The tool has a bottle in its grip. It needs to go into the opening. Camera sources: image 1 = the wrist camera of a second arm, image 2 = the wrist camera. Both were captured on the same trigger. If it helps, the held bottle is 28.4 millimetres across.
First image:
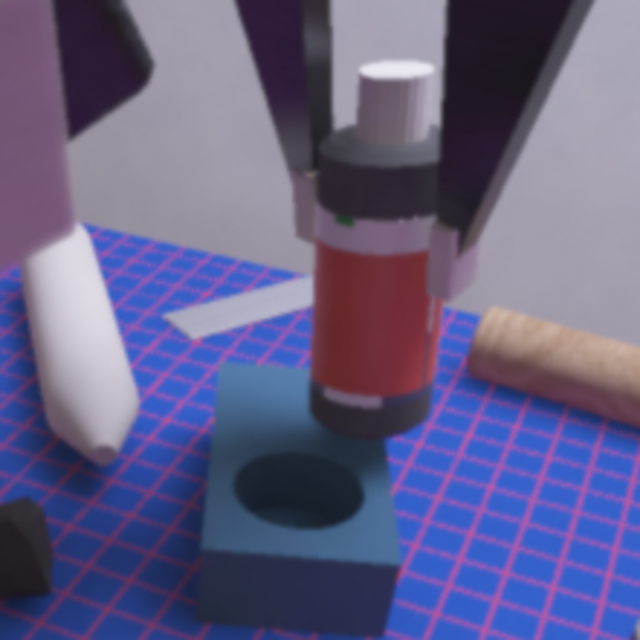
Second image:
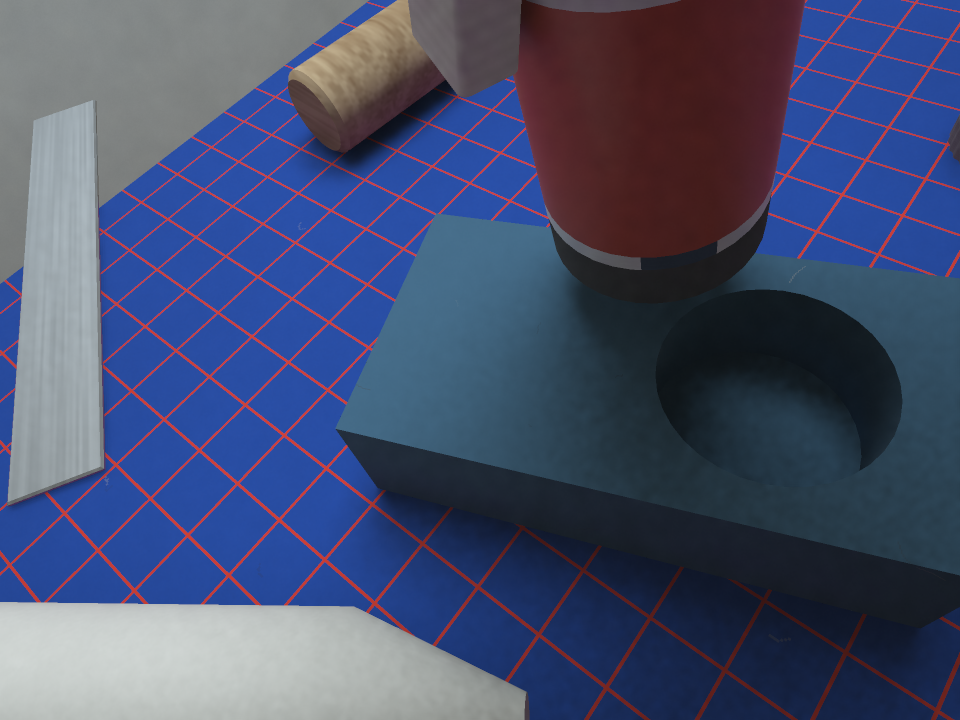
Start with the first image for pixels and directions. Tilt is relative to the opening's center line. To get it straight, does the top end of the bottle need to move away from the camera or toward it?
Toward
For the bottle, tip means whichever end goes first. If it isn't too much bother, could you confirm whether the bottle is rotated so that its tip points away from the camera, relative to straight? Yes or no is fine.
No
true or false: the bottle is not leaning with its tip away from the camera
true
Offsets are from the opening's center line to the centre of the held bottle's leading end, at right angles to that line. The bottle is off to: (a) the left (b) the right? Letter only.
b
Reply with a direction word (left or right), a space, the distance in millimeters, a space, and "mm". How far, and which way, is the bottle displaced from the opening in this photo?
right 12.9 mm
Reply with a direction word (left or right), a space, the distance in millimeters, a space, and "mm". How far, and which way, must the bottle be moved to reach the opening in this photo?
left 12.9 mm
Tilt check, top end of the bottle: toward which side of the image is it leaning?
Left
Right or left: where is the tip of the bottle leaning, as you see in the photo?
right
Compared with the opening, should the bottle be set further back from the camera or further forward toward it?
Further forward
